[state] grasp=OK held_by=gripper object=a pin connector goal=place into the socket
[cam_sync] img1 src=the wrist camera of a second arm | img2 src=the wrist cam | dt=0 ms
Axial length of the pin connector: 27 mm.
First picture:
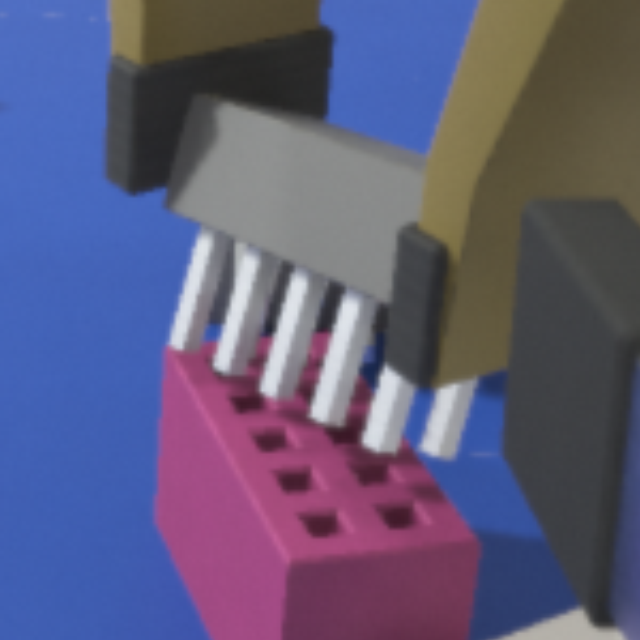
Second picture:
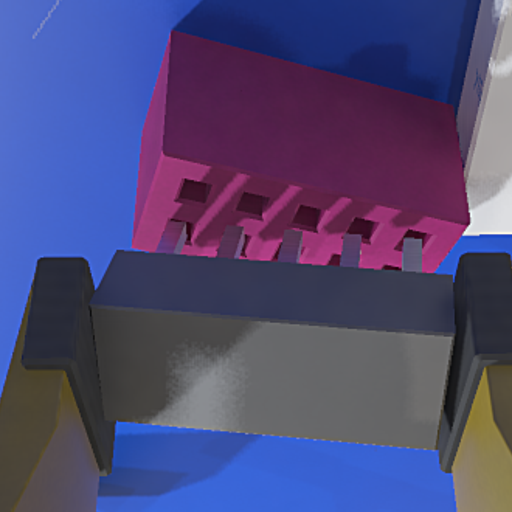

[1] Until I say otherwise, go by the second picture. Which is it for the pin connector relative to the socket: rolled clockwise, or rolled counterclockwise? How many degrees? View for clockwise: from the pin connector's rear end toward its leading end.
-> 19 degrees counterclockwise

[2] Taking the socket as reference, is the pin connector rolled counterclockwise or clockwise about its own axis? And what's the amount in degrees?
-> 19 degrees counterclockwise

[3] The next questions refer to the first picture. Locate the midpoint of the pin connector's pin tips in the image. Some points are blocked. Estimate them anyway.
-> (304,398)

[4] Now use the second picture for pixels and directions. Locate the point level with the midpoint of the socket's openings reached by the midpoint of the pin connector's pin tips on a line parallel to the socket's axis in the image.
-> (292,240)

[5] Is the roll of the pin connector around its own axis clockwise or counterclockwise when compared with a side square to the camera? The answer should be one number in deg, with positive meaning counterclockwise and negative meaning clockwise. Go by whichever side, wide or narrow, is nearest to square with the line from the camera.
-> +9

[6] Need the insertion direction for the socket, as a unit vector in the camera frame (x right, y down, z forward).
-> [-0.01, -0.85, 0.53]

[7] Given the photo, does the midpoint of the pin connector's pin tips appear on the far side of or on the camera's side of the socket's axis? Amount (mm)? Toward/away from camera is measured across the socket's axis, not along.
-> 0.6 mm to the far side

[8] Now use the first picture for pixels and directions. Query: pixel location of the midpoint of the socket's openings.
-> (311,435)

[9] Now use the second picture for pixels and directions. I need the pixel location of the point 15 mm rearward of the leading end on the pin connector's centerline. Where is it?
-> (280,323)

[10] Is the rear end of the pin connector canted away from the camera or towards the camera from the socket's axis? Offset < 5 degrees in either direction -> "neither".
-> Towards

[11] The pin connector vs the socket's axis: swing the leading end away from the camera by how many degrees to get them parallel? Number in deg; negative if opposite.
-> -21

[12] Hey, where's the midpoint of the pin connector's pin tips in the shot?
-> (292,263)

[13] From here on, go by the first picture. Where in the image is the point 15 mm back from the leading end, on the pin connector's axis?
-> (343,260)

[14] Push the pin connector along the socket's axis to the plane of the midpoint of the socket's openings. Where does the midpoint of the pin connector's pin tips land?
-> (301,432)

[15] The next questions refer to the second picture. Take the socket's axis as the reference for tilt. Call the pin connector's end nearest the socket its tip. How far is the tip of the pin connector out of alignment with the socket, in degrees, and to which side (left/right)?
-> 7 degrees, right

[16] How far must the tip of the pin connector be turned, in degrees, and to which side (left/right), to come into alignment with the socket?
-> 7 degrees, left

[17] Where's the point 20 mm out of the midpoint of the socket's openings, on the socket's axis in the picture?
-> (302,355)

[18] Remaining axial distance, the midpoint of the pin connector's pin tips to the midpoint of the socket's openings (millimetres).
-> 4.2 mm

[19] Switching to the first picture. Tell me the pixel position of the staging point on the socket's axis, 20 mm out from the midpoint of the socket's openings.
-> (327,264)

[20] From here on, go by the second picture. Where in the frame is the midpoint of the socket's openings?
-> (298,237)

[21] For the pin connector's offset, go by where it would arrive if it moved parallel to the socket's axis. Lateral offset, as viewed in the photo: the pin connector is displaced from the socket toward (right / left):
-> Left
